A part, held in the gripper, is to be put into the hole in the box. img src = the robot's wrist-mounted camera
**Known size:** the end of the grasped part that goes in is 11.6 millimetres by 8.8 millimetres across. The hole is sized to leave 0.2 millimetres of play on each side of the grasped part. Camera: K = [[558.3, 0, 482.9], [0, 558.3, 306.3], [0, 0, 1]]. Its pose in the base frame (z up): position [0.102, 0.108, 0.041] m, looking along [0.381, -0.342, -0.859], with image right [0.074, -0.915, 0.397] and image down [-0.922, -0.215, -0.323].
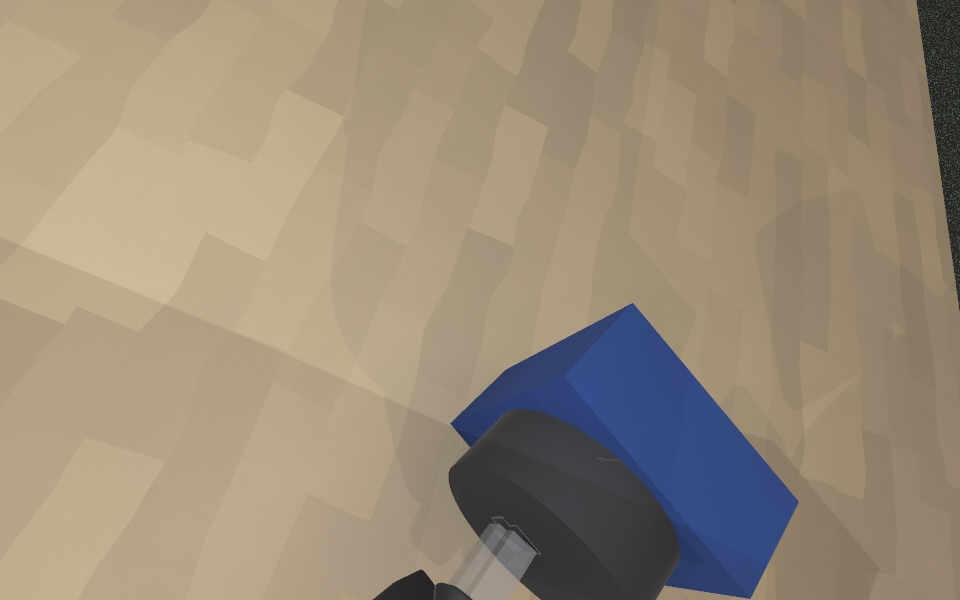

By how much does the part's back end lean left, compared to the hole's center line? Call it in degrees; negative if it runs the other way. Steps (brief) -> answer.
Tip at (513,540)
10 mm back along its center line: (485,582)
If it were straight, that would be at (481,578)
The difference has a component of 5.3 px right
At about 5.26 px/mm, that's 5.3 / 5.26 = 1.0 mm
Its back end leans asin(1.0 / 10) = 6° that way, so its tip points left
Final answer: -6
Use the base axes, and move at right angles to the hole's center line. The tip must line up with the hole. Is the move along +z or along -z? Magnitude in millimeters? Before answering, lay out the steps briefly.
Move right ≈ 0.0 mm, along [-0.61, -0.71, 0.35]
Move farther from the camera ≈ 0.0 mm, along [-0.23, -0.26, -0.94]
z: 0.0 × 0.35 + 0.0 × -0.94 = 0.0 mm
Final answer: 0.0 mm
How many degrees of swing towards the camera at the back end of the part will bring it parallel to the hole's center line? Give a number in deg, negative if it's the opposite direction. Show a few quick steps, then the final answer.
Tip at (513,540)
10 mm back along its center line: (485,582)
If it were straight, that would be at (481,578)
The difference has a component of 0.4 px farther from the camera
At about 1.14 px/mm, that's 0.4 / 1.14 = 0.4 mm
Its back end leans asin(0.4 / 10) = 2° that way, so its tip points closer to the camera
Final answer: 2
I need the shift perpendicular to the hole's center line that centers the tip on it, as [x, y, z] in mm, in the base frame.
[0.0, 0.0, 0.0]
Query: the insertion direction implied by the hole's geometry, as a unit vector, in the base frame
[0.75, -0.66, 0.00]
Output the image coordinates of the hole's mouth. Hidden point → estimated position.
(514,538)
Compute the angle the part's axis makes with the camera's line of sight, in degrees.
75
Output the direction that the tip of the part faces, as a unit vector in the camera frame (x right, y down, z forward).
[0.58, -0.63, 0.51]
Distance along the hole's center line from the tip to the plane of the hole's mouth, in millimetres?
0.5 mm
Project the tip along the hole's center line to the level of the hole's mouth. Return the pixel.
(514,538)
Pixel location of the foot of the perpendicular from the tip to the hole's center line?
(513,540)
